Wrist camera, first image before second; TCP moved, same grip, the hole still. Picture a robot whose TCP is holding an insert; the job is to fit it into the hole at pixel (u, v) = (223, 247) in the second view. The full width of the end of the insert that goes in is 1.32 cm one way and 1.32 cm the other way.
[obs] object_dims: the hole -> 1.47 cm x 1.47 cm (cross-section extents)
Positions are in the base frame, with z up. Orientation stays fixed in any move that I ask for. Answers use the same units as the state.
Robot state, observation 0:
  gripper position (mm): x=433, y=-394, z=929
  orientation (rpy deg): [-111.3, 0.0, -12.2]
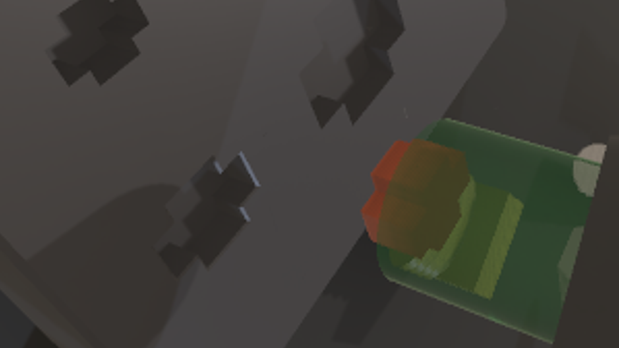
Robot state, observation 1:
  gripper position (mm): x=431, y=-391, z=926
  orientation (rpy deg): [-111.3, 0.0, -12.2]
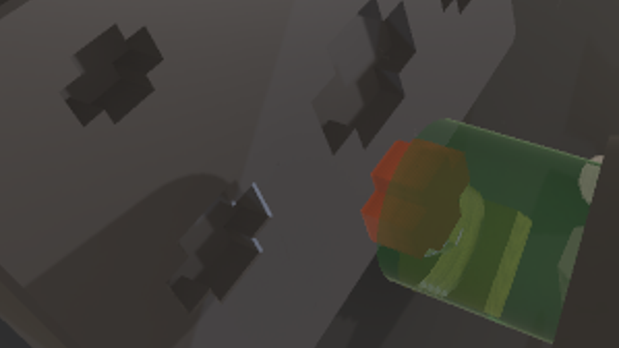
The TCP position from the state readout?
x=431, y=-391, z=926
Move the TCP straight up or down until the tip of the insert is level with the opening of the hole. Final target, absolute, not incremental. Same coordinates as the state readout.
x=431, y=-391, z=909
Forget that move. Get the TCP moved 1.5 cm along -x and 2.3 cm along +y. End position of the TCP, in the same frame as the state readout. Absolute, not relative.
x=416, y=-368, z=926
